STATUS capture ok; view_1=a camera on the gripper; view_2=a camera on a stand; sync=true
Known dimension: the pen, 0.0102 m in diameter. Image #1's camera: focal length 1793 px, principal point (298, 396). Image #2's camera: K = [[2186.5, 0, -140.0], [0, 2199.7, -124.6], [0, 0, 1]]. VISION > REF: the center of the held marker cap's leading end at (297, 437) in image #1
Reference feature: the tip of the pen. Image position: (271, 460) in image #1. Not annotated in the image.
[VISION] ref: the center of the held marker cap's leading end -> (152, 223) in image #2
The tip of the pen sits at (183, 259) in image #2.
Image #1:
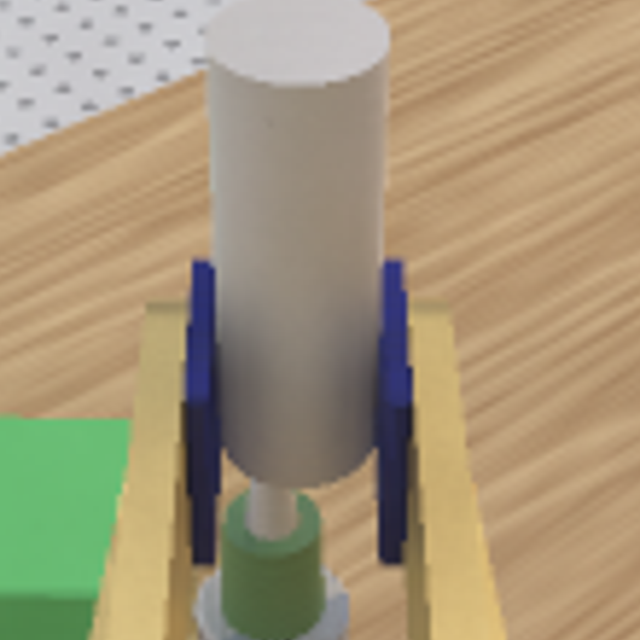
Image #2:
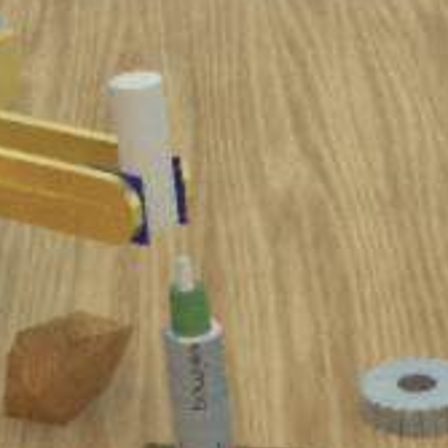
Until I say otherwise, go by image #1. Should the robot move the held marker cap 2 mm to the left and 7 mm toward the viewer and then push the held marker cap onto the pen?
Not yet. That move goes the wrong way. Move the held marker cap 2 mm to the left and 7 mm away from the viewer. Then guide it straight on.
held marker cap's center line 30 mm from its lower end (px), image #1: (297, 134)
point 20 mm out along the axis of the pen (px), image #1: (269, 284)
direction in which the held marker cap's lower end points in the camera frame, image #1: [0.00, 0.75, 0.66]
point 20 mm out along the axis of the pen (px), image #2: (174, 184)
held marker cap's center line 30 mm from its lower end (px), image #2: (139, 111)
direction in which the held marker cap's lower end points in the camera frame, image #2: [0.14, 0.97, 0.22]
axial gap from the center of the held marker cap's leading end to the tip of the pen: 9 mm
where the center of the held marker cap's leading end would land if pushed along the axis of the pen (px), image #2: (156, 256)
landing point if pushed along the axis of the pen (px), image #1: (297, 514)
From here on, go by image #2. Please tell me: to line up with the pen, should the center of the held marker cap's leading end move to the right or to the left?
right
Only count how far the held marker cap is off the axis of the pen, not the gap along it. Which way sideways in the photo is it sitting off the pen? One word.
left
